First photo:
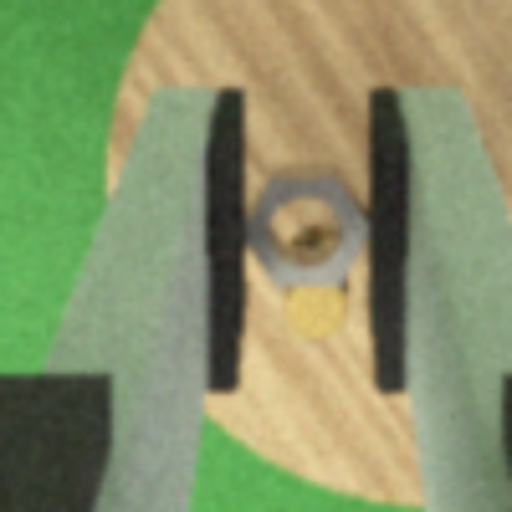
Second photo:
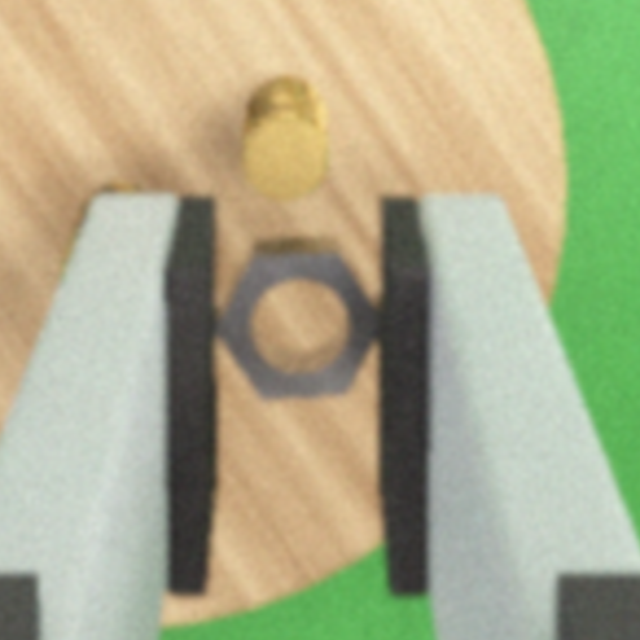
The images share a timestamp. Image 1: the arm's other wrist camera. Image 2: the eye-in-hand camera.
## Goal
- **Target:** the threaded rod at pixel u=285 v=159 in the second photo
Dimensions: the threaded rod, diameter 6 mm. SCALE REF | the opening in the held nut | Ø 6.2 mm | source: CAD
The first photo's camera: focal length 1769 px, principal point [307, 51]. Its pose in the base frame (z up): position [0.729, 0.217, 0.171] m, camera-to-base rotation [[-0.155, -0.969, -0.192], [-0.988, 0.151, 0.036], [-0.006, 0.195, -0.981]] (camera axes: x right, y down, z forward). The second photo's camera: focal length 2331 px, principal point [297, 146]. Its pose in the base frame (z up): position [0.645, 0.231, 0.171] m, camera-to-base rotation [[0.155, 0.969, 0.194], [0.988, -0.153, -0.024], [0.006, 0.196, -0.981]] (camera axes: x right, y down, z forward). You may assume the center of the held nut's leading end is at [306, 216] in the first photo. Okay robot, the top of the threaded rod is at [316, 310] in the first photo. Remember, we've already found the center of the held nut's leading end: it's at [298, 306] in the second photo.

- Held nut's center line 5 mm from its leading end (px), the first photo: [305, 232]
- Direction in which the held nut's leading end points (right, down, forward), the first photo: [0.02, -0.19, 0.98]
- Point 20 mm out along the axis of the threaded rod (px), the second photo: [285, 228]
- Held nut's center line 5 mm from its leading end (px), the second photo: [299, 326]
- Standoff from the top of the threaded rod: 2.2 mm
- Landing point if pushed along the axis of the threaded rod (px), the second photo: [298, 297]
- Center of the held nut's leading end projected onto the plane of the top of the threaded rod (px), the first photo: [306, 209]
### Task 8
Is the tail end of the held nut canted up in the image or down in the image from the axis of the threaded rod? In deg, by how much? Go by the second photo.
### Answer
0 degrees
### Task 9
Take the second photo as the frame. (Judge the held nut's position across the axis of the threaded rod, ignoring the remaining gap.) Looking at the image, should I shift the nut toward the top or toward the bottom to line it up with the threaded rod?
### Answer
Shift it toward the top of the image.
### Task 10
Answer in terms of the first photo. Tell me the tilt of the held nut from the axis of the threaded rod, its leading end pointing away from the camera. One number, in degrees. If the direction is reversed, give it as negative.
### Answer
0
